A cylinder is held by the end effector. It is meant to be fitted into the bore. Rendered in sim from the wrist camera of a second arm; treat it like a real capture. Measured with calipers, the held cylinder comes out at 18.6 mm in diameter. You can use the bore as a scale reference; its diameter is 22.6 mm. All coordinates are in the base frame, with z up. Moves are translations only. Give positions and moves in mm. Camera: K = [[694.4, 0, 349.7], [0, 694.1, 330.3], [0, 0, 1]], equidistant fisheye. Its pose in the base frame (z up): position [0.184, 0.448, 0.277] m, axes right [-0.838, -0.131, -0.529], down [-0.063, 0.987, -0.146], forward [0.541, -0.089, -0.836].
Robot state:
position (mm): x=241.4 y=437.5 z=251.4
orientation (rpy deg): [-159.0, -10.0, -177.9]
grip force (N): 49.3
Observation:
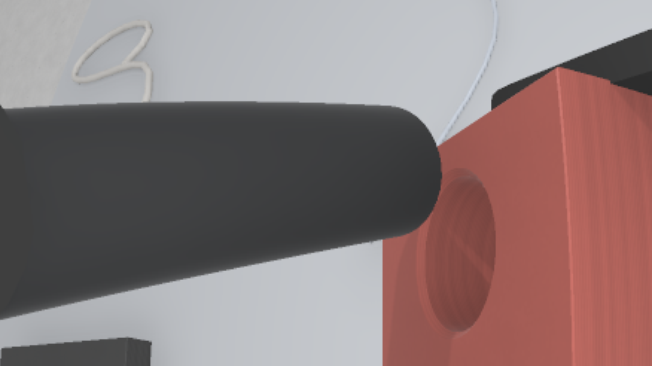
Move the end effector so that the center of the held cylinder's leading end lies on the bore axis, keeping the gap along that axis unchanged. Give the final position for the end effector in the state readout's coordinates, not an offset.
x=240.2 y=448.7 z=250.5
